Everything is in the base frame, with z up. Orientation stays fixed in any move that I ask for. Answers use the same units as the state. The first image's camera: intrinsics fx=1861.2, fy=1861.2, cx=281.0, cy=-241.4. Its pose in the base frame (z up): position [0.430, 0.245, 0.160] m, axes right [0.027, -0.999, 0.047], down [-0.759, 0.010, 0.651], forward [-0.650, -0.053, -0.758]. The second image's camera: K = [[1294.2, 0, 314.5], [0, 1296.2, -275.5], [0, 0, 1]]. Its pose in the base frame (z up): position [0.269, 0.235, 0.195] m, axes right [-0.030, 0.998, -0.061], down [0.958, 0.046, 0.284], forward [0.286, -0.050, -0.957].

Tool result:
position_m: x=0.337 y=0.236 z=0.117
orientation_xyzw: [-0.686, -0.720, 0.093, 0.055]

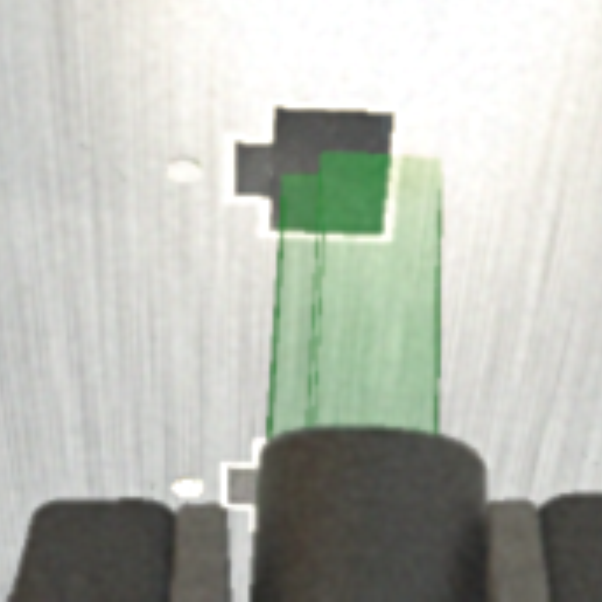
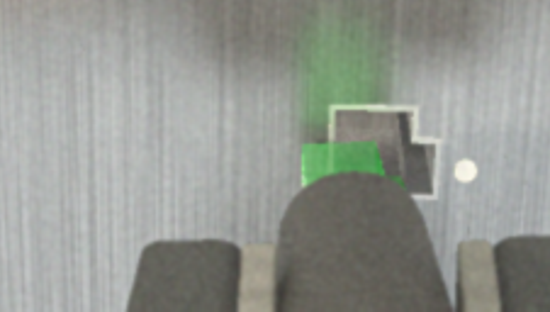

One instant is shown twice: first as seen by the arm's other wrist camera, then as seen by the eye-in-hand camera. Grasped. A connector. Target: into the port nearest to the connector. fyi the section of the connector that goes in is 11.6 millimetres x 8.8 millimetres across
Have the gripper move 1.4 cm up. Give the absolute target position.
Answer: x=0.337 y=0.236 z=0.131
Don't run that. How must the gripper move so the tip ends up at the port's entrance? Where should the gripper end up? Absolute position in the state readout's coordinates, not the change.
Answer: x=0.335 y=0.239 z=0.114
